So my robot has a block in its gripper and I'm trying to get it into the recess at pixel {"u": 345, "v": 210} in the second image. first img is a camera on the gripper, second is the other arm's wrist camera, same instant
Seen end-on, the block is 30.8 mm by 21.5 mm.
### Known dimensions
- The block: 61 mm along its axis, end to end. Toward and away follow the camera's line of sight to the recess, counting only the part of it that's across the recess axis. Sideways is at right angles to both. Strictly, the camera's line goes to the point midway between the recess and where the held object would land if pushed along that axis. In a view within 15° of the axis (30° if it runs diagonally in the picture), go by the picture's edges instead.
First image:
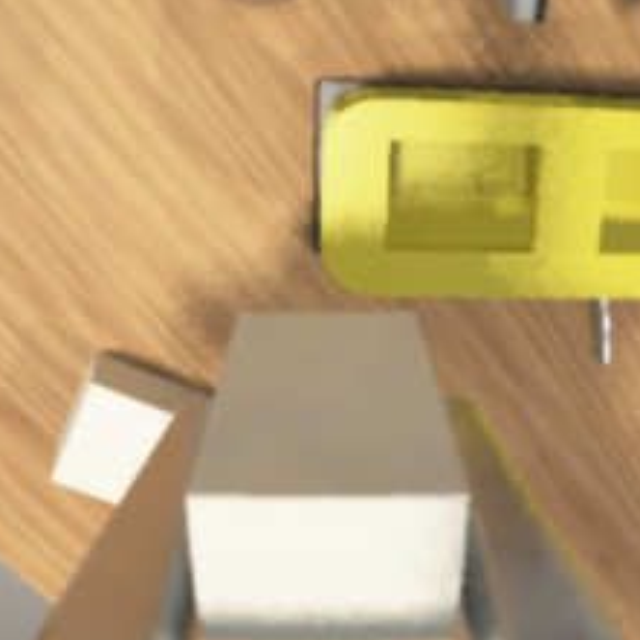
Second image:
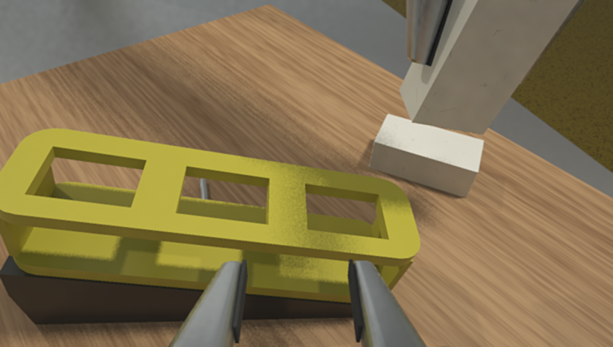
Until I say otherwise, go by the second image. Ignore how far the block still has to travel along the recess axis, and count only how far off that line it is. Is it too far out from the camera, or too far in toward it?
Too far out from the camera, 34.8 mm.
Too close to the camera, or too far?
Too far.
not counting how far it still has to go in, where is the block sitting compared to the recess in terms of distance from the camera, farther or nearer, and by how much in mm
farther, 34.8 mm
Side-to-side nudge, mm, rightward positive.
-14.2 mm
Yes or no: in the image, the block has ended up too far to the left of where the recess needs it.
No
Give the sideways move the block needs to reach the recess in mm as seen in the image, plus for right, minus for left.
-14.2 mm
